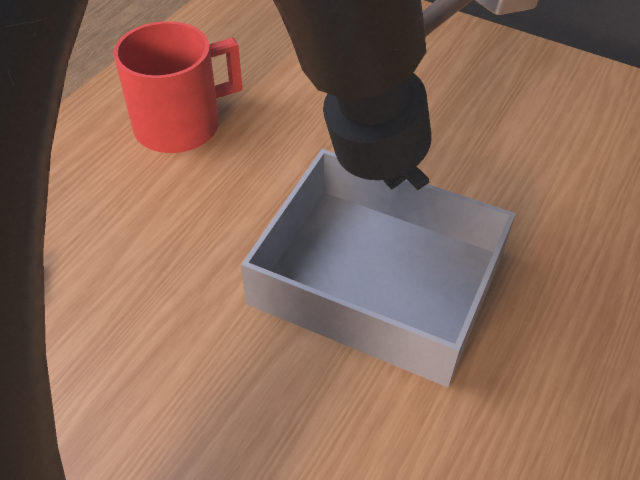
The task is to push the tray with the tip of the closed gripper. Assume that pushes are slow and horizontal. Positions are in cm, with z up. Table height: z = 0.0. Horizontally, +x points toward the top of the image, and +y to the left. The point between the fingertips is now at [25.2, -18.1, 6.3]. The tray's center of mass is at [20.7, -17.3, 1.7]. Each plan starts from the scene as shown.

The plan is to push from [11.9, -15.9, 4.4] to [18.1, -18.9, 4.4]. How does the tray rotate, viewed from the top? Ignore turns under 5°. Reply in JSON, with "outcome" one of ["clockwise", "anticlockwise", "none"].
{"outcome": "anticlockwise"}

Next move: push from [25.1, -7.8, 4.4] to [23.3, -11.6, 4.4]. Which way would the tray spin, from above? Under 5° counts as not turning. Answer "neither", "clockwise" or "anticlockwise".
neither

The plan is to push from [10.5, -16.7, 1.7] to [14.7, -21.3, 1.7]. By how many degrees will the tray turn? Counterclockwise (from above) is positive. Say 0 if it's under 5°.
18

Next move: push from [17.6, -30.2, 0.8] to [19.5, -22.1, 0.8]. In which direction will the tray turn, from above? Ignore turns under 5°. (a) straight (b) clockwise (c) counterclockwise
a

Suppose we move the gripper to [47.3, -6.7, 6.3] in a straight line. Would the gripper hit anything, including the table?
No

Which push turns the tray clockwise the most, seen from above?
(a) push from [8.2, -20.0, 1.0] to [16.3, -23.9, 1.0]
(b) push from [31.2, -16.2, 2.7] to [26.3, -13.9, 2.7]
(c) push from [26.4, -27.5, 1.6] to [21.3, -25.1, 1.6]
(c)

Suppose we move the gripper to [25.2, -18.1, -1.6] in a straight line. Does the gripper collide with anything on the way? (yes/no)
yes
